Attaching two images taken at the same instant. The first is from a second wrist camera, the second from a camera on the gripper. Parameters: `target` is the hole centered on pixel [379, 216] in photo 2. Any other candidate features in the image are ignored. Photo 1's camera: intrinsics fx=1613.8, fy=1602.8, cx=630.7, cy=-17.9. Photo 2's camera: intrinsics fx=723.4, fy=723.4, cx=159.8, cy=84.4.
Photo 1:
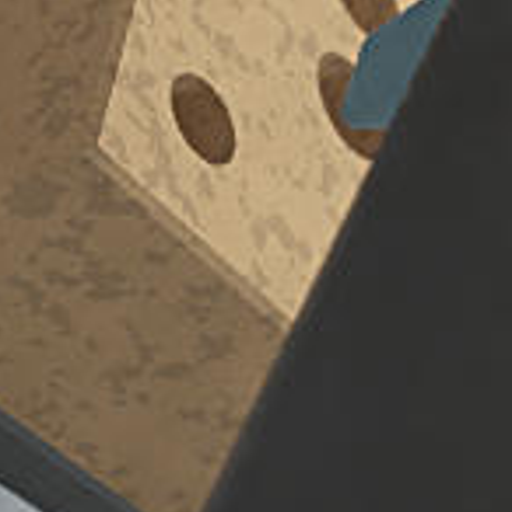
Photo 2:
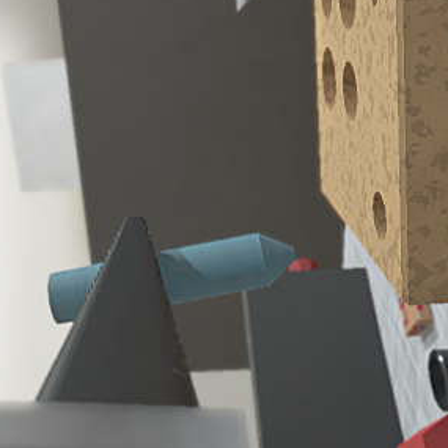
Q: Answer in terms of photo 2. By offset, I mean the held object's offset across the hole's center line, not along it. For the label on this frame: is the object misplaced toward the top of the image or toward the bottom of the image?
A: Bottom
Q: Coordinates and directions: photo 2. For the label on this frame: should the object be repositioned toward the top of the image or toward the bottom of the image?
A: Top
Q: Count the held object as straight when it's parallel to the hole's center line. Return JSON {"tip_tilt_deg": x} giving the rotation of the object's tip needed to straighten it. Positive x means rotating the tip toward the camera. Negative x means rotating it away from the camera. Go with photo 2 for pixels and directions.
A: {"tip_tilt_deg": -5}
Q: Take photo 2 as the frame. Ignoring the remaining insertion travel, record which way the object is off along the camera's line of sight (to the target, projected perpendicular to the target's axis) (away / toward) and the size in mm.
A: Toward, 13 mm
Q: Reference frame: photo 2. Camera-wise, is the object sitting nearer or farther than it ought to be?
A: nearer
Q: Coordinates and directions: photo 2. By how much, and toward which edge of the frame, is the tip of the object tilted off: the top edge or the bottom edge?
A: 8° toward the top edge
